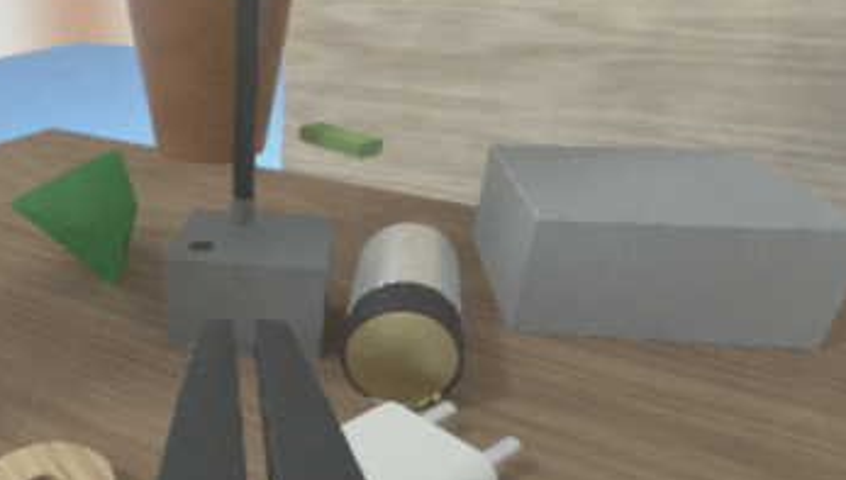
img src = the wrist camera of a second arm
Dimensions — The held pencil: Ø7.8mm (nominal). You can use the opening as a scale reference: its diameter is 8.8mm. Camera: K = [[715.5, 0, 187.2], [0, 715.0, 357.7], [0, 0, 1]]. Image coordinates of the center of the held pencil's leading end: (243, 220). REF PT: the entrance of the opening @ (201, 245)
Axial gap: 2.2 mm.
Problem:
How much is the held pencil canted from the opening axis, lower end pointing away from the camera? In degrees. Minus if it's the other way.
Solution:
3
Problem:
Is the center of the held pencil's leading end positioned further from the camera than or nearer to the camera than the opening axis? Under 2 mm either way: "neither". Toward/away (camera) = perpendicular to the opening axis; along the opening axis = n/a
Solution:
further
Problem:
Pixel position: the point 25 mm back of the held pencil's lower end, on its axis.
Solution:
(245, 147)
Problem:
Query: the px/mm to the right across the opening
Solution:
3.1
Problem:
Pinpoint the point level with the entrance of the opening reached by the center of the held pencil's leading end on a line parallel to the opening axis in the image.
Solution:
(243, 227)
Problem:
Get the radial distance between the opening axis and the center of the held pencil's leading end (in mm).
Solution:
20.7
